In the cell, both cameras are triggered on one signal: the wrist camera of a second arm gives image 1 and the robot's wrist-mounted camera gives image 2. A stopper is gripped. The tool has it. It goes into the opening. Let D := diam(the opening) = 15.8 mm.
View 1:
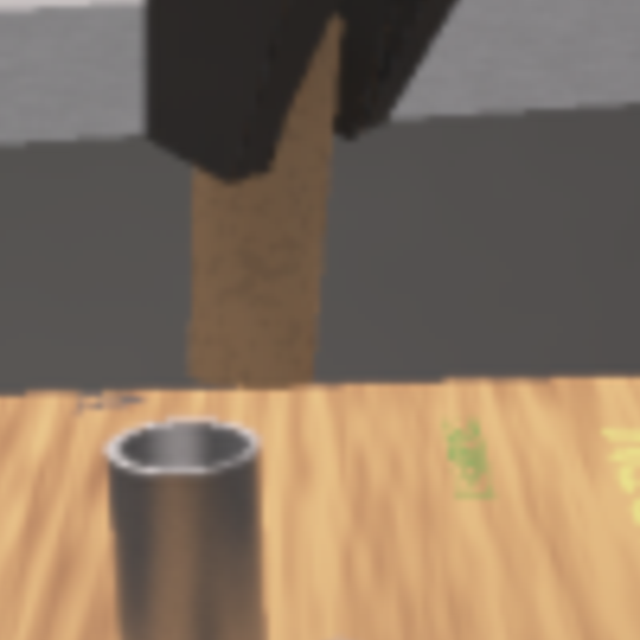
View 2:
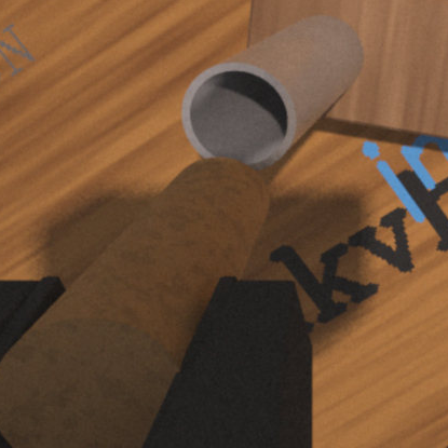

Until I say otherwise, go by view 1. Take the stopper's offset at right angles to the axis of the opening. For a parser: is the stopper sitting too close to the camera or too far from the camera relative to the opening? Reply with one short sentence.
It is too close to the camera.

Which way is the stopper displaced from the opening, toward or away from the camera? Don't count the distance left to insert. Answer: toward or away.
toward

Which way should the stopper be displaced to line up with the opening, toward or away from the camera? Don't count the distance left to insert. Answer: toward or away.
away

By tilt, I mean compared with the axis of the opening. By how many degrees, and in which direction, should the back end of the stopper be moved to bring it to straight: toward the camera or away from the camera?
7°, toward the camera

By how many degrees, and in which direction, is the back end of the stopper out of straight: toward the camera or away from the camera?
7°, away from the camera

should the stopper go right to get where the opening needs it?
no

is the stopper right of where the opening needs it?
yes

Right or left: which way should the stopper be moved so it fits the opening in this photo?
left

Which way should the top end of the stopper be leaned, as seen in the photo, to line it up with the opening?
Left
